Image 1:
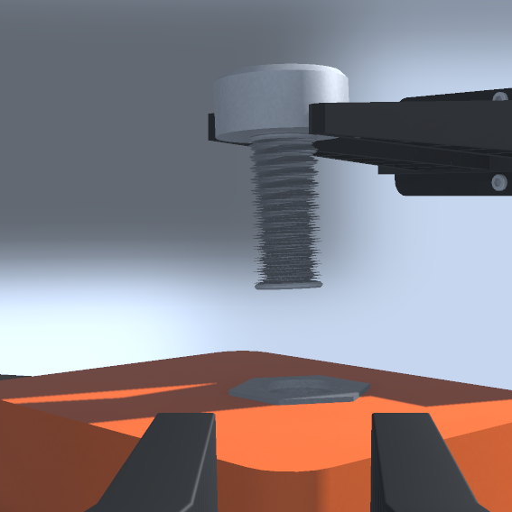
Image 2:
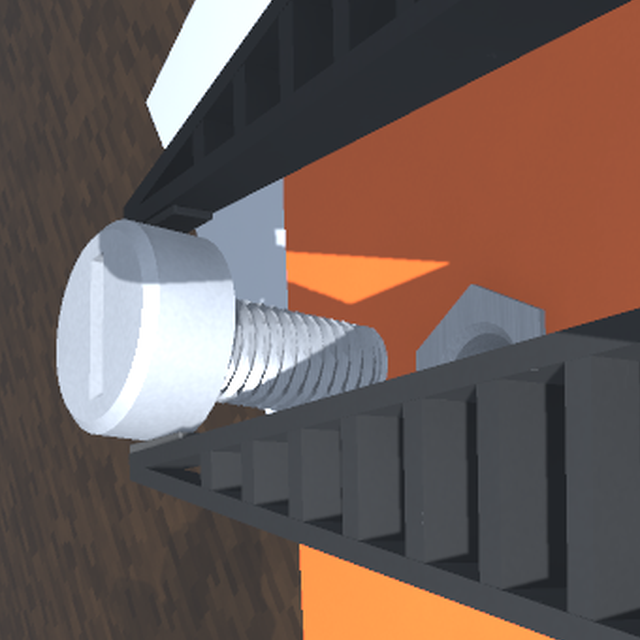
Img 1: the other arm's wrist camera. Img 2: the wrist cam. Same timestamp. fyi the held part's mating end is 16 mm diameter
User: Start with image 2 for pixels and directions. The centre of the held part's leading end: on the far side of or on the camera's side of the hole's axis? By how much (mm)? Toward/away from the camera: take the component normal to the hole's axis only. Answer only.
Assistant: 3.4 mm to the far side
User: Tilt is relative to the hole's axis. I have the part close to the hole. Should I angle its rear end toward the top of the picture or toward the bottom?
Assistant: Bottom
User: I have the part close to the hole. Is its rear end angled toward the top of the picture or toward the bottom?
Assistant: Top
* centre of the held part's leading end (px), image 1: [288, 288]
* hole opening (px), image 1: [300, 386]
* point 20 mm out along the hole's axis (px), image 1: [300, 300]
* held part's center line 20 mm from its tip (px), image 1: [285, 200]
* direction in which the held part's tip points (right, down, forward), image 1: [0.04, 1.00, 0.00]
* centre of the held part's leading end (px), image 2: [358, 374]
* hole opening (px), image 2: [475, 380]
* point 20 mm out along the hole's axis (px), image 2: [385, 372]
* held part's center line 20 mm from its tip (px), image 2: [258, 356]
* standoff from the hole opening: 22.9 mm
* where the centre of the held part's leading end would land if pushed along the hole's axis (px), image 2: [460, 384]
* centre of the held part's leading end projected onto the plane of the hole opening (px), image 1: [289, 388]
